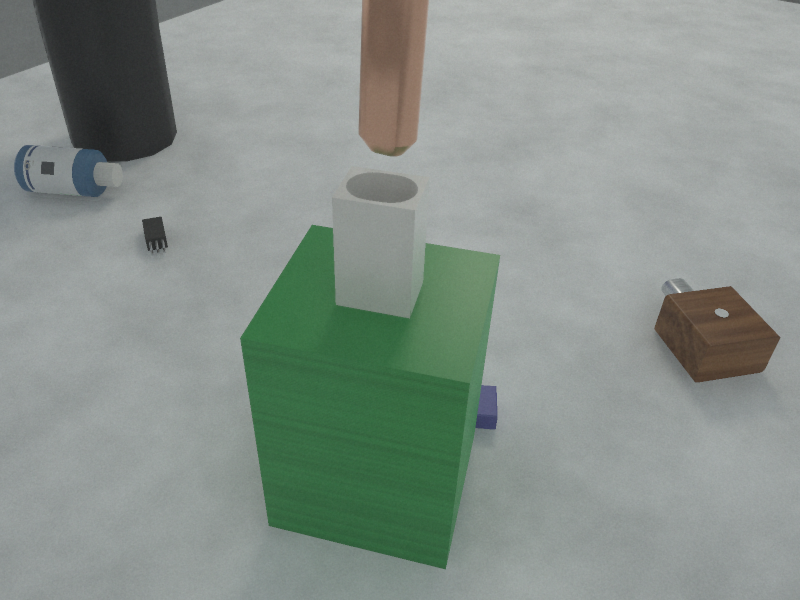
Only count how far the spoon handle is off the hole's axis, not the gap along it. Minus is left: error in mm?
1.2 mm
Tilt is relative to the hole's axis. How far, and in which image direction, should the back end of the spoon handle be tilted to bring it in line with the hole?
2° to the left
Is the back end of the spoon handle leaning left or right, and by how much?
Right, 2°
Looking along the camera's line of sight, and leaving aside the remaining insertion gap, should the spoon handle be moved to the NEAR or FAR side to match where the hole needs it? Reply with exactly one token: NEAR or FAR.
FAR
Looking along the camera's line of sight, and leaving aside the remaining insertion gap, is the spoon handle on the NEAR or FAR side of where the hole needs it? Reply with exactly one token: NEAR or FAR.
NEAR
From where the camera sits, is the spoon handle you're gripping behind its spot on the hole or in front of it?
In front
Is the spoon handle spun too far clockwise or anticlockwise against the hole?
clockwise
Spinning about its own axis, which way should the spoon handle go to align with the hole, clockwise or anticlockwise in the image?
It should go anticlockwise.
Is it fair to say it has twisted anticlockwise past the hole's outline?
No
